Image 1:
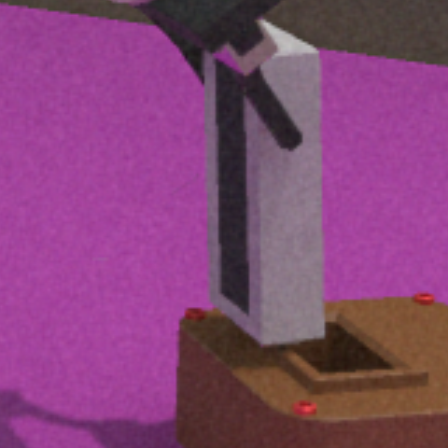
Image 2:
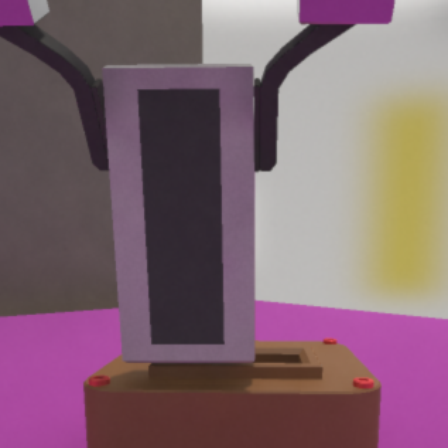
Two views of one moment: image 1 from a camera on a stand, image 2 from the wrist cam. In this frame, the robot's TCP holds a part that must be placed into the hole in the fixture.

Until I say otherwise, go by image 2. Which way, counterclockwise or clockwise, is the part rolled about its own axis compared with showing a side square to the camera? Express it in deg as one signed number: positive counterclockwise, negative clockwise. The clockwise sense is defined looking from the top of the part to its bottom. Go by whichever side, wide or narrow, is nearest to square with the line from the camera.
-8

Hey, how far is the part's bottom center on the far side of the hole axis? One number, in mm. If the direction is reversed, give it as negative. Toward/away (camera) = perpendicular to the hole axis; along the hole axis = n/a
-10

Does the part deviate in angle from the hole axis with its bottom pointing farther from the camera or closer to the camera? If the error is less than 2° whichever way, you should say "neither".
Farther

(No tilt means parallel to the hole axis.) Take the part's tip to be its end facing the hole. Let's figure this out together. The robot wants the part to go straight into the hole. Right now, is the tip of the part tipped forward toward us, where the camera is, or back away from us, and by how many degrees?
Back away from us, 4 degrees.

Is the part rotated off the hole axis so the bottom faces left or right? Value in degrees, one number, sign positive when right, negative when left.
+1

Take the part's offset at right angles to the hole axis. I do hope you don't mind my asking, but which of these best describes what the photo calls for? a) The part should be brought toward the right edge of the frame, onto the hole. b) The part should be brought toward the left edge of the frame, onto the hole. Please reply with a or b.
a

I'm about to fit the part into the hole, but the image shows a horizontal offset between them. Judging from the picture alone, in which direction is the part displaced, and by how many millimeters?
Left, 12 mm.
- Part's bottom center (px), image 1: (265, 322)
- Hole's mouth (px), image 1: (329, 342)
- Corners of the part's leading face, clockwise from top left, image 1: (214, 305), (266, 298), (319, 339), (264, 347)
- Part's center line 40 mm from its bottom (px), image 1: (262, 150)
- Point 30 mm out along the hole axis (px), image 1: (336, 212)
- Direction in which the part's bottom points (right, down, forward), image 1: [0.05, 0.98, 0.19]
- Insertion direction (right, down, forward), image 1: [-0.02, 0.98, 0.18]
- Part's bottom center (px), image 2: (192, 356)
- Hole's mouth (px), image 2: (237, 354)
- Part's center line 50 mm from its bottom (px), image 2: (185, 150)
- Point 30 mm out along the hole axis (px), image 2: (237, 245)
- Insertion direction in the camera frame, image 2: [0.00, 0.99, 0.17]
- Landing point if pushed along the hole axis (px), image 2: (192, 362)
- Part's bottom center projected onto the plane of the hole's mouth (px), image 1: (265, 329)
